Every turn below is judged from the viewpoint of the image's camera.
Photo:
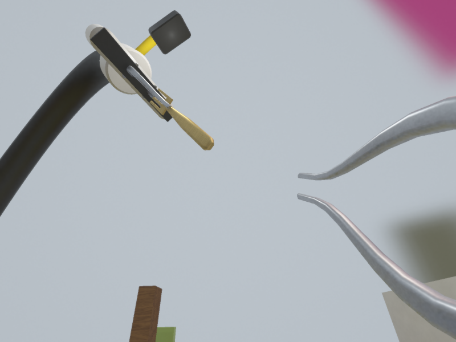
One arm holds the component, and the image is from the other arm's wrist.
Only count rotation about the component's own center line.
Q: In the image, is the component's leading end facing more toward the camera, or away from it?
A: toward
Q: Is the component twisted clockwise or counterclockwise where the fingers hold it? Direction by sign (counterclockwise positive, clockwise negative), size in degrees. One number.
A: 15
